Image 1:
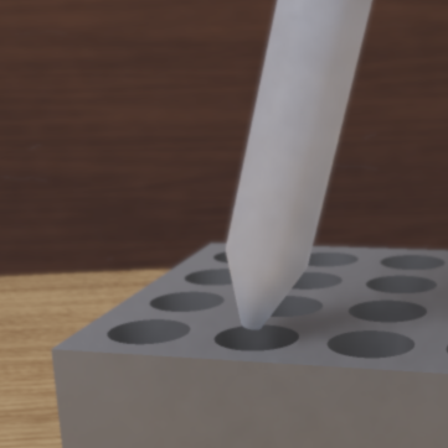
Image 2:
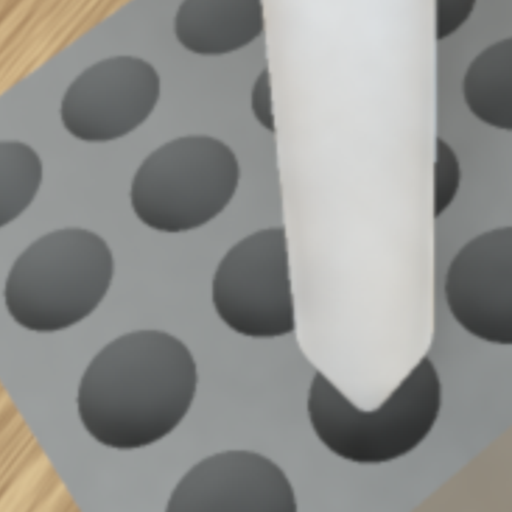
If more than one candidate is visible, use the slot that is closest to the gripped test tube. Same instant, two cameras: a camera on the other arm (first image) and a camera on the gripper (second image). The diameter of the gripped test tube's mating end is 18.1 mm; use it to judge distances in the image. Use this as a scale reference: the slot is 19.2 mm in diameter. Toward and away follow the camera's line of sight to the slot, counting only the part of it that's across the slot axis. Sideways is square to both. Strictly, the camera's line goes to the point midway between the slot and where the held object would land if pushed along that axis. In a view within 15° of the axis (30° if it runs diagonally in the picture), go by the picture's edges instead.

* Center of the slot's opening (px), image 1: (256, 337)
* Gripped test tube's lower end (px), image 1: (251, 325)
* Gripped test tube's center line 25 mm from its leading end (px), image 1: (275, 219)
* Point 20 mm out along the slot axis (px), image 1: (253, 250)
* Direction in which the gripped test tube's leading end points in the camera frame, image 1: [-0.22, 0.90, 0.37]
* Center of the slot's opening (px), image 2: (373, 397)
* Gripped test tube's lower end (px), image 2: (367, 396)
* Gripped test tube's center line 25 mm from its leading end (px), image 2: (361, 282)
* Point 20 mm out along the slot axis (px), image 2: (339, 330)
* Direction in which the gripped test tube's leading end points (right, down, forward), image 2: [0.10, 0.76, 0.64]
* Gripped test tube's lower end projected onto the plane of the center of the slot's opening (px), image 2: (372, 406)
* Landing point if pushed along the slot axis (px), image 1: (251, 338)
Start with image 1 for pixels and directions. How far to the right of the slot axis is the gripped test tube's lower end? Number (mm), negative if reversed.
-1.1
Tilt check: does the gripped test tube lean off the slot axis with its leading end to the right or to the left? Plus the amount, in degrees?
Left, 14°
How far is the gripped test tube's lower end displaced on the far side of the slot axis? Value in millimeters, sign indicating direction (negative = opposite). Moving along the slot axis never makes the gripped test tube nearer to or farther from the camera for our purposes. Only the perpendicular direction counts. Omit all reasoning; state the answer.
-0.6
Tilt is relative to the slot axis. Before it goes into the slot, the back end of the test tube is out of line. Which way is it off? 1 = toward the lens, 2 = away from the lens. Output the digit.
1
